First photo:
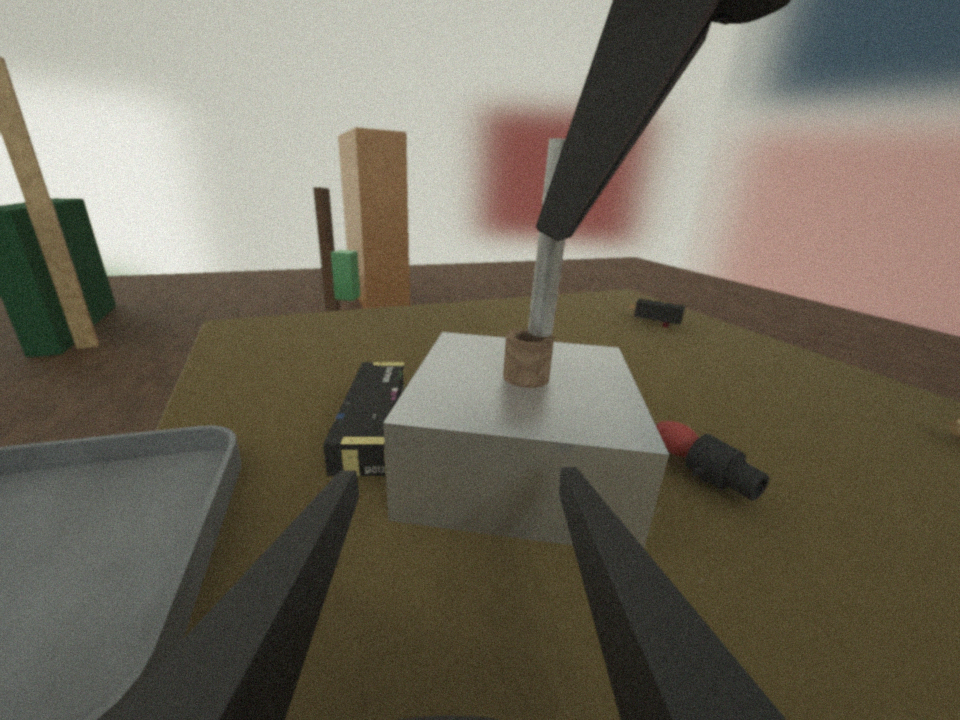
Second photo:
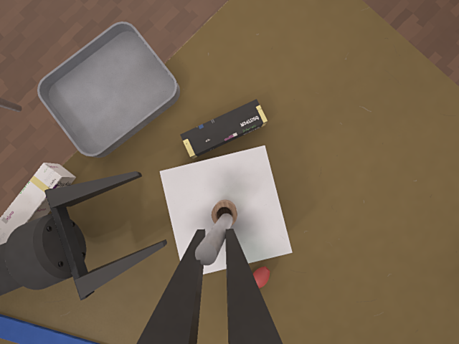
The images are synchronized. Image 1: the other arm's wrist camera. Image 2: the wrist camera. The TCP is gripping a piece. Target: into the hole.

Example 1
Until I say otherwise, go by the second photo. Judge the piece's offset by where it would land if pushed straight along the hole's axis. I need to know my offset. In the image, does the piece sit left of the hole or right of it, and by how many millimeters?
Right of it, 2 mm
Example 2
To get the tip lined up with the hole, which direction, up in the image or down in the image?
up
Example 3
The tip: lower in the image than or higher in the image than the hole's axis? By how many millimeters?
lower, 4 mm
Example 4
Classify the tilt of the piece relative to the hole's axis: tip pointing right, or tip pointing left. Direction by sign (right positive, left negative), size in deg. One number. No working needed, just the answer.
+6
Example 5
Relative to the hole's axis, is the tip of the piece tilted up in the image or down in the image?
up
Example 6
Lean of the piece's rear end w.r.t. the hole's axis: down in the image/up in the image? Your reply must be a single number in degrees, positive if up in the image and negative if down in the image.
-2
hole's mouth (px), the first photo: (530, 336)
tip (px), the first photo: (540, 331)
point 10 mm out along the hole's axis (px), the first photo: (532, 316)
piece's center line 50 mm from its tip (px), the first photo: (553, 222)
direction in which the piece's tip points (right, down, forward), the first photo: [-0.05, 0.87, 0.49]
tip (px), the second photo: (226, 219)
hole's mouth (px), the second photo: (224, 214)
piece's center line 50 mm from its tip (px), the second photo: (216, 236)
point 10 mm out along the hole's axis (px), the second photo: (223, 216)
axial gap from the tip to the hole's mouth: 3 mm
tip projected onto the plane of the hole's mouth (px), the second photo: (226, 219)
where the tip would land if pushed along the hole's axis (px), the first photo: (539, 336)
